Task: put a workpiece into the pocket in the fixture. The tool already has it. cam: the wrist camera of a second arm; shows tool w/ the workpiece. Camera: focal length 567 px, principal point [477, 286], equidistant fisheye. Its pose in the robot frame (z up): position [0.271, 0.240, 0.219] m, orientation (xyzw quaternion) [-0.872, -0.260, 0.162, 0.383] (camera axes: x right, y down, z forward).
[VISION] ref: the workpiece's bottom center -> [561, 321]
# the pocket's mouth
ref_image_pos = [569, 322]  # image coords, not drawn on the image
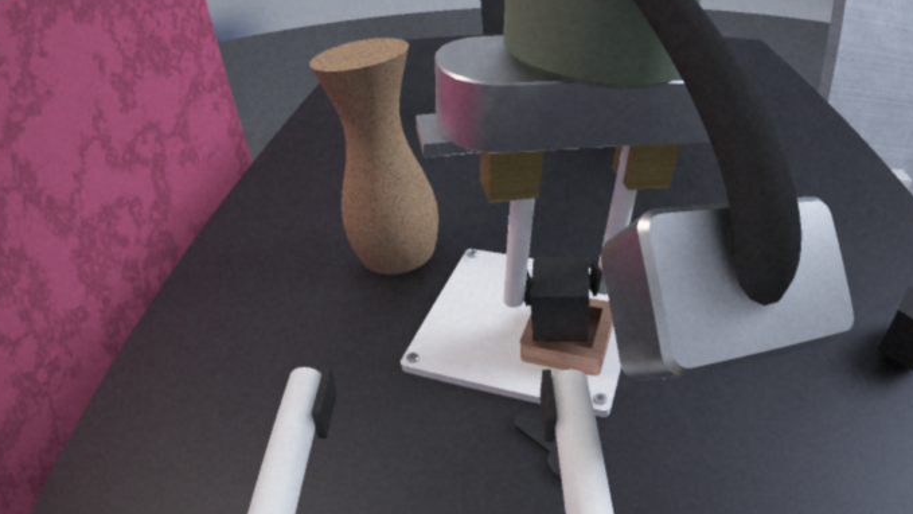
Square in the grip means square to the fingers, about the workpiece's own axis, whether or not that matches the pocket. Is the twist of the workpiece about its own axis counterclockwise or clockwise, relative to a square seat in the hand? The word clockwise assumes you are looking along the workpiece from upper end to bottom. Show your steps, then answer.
Across its bottom, its midline runs from [534, 321] to [588, 321]
Square in the fingers, that would run from [535, 327] to [586, 315]
So it's rolled about 19° clockwise
So: clockwise
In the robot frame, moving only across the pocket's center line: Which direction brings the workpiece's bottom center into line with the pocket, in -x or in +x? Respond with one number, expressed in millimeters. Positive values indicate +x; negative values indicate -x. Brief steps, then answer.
Move right ≈ 4.2 mm, along [0.89, 0.46, 0.00]
Move away from the camera ≈ 0.6 mm, along [-0.46, 0.89, 0.00]
x: 4.2 × 0.89 + 0.6 × -0.46 = 3.5 mm
So: 3.5
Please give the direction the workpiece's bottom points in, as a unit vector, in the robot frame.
[0.01, 0.05, -1.00]
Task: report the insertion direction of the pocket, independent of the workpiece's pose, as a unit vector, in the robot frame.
[0.00, 0.00, -1.00]
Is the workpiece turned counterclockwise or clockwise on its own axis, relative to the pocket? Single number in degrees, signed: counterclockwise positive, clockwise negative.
12
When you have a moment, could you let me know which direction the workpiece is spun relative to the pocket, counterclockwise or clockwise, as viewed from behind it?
Counterclockwise
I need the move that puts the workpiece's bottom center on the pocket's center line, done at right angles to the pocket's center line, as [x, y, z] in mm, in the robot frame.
[3.4, 2.5, 0.0]
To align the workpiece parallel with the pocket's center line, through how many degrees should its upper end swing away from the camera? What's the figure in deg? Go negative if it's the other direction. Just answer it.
2
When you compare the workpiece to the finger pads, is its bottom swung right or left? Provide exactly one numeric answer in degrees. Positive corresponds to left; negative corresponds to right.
-8
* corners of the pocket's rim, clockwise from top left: [549, 298], [603, 308], [591, 348], [533, 337]
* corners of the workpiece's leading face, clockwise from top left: [536, 302], [587, 302], [588, 342], [532, 341]
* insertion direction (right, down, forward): [0.08, 0.75, 0.65]
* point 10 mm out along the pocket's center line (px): [570, 307]
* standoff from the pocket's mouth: 1.0 mm
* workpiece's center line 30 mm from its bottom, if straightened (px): [562, 275]
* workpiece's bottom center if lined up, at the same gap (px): [569, 320]
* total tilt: 3°
